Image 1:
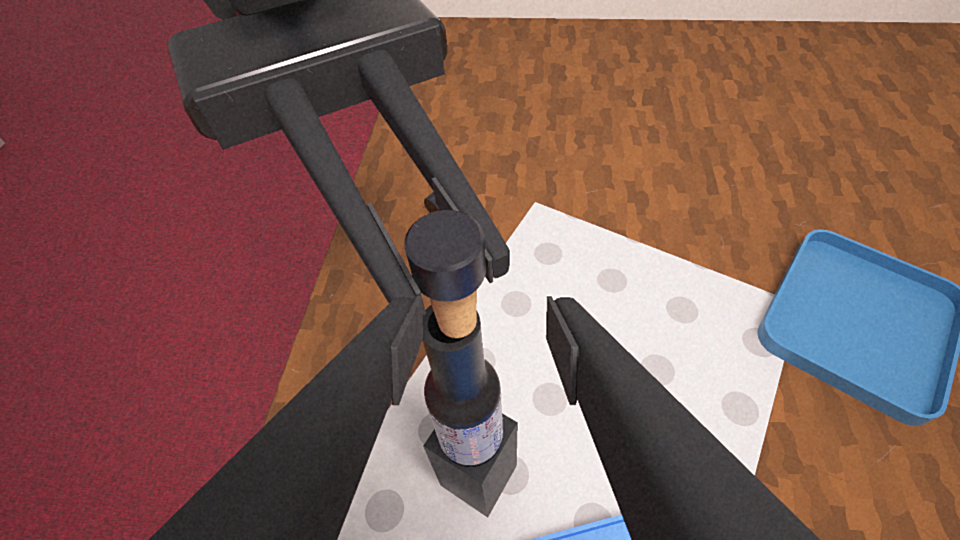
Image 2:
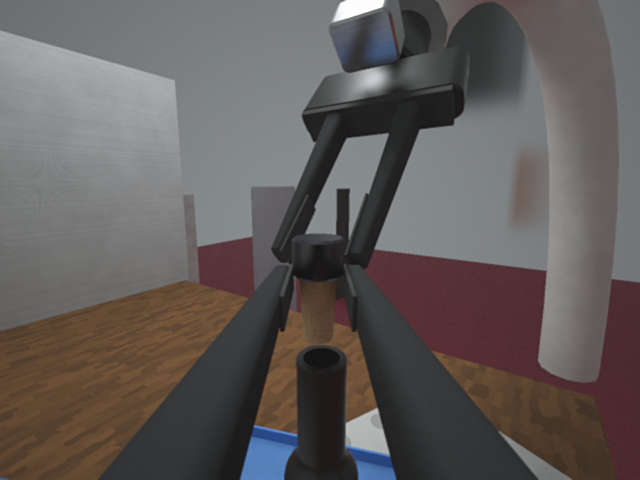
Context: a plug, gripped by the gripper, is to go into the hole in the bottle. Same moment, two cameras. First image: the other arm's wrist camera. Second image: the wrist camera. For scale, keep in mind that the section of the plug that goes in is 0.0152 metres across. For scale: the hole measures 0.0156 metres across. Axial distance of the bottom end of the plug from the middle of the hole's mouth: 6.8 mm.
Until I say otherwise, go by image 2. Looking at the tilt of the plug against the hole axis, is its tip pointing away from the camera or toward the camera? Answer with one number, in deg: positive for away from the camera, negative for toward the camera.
0
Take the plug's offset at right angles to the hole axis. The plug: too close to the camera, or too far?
Too far
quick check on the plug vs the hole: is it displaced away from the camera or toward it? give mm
away from the camera, 4.4 mm
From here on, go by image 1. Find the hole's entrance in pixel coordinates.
[449, 323]
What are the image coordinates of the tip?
[457, 320]
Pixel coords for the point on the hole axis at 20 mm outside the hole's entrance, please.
[443, 291]
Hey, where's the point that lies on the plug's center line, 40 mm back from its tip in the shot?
[445, 245]
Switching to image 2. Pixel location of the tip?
[318, 337]
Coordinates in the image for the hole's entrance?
[321, 357]
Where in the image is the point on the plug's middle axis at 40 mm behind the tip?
[318, 245]
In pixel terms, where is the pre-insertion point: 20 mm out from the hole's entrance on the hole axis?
[321, 312]
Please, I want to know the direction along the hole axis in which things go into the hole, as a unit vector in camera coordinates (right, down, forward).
[0.00, 0.99, 0.17]
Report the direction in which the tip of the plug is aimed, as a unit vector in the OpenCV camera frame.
[0.00, 0.99, 0.17]
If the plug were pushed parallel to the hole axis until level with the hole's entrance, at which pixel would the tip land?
[318, 351]
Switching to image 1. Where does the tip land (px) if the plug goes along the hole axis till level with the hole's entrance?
[459, 331]
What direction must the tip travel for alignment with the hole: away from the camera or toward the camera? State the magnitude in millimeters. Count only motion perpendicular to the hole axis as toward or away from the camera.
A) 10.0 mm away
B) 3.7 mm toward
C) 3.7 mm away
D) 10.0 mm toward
C
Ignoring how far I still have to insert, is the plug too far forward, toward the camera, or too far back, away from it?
It's too far forward.
